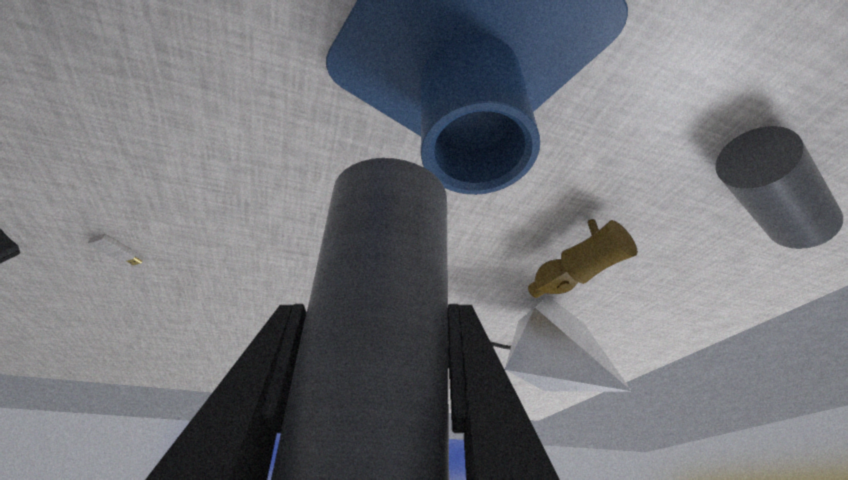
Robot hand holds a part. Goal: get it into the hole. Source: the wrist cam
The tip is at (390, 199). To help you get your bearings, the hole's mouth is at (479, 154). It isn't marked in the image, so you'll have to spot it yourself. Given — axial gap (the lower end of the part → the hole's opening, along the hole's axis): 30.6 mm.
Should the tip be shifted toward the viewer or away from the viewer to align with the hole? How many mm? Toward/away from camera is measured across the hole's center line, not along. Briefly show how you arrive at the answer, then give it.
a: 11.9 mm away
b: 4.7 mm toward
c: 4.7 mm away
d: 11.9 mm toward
Tip at (390, 199), hole at (479, 154)
Gap along the axis ≈ 30.6 mm
Pushed straight in, it lands at (395, 128)
Its miss has a component of 29.5 px toward the viewer
Scale that way ≈ 2.47 px/mm
Offset = 29.5 / 2.47 = 11.9 mm
=> a
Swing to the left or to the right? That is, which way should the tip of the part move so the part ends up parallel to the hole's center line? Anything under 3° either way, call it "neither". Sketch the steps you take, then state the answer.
Tip at (390, 199)
50 mm back along its center line: (370, 394)
If it were straight, that would be at (376, 390)
The difference has a component of 7.8 px to the left
At about 5.12 px/mm, that's 7.8 / 5.12 = 1.5 mm
Its tail end leans asin(1.5 / 50) = 2° that way, so its tip points to the right
=> neither
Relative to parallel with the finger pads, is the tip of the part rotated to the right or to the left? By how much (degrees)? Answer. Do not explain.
2° right
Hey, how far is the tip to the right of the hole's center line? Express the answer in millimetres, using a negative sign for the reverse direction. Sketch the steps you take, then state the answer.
Tip at (390, 199), hole at (479, 154)
Gap along the axis ≈ 30.6 mm
Pushed straight in, it lands at (395, 128)
Its miss has a component of 83.3 px to the left
Scale that way ≈ 3.07 px/mm
Offset = 83.3 / 3.07 = 27.1 mm
=> -27.1
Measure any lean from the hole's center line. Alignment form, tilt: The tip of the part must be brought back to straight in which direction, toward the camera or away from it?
The tip must be brought back 2° away from the camera.
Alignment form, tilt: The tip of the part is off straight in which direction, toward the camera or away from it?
The tip is off straight by 2° toward the camera.
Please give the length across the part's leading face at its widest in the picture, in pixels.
114
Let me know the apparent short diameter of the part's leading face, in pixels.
74
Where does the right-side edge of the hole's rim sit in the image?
(525, 152)
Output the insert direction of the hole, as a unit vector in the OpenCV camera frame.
[0.00, -0.79, 0.61]
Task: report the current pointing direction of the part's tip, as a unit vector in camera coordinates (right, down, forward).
[0.03, -0.82, 0.57]
